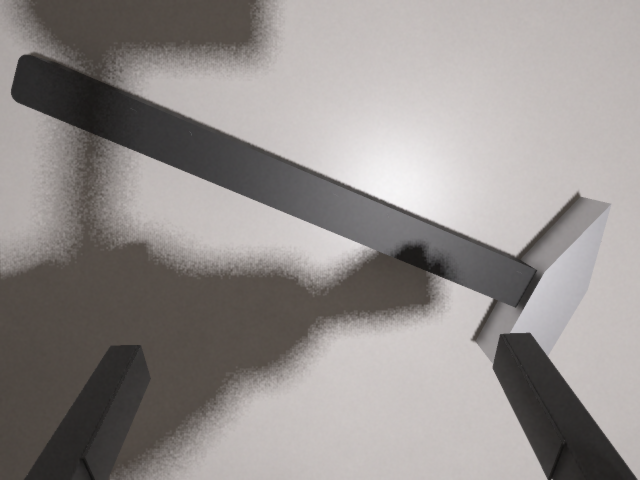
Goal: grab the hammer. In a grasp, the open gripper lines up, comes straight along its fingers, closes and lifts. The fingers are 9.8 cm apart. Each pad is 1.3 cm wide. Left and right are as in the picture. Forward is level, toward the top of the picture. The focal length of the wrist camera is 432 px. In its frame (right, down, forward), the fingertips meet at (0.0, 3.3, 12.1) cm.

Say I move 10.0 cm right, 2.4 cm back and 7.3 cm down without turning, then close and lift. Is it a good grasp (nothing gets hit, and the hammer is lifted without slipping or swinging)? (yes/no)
yes

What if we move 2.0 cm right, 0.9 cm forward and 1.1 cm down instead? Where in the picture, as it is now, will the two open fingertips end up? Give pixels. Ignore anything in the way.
(222, 315) and (547, 305)

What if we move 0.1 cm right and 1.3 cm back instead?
(154, 401) and (495, 390)

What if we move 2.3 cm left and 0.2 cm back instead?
(65, 369) and (414, 358)

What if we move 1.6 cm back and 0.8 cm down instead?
(161, 394) and (480, 384)

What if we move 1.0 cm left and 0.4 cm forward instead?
(109, 350) and (462, 339)

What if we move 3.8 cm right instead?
(281, 361) and (629, 350)
